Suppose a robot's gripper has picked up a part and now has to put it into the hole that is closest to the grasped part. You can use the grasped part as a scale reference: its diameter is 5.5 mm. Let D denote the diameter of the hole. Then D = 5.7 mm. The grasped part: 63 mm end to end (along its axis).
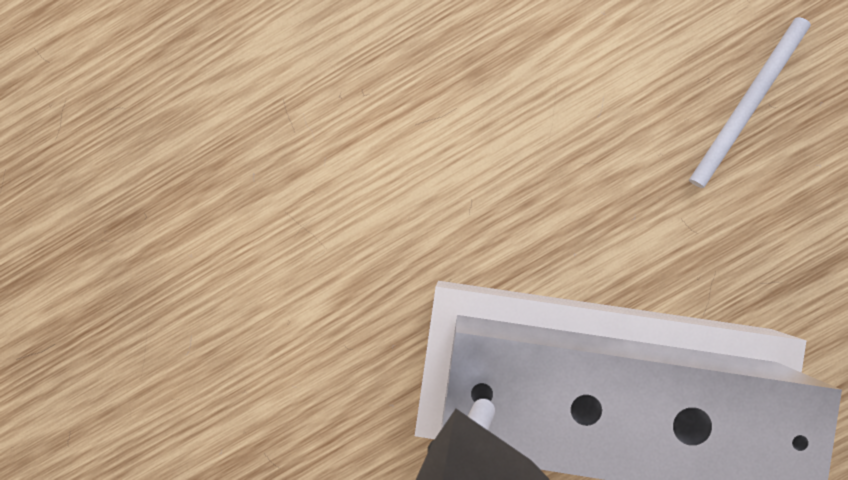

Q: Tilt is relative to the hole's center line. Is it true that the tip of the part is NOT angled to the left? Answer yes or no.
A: yes
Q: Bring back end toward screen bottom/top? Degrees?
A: Toward screen top, 4°
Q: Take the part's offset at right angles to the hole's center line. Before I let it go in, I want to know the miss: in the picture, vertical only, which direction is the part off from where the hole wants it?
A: Down
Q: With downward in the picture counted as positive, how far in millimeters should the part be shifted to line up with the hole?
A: -0.9 mm
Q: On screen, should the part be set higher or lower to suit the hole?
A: higher
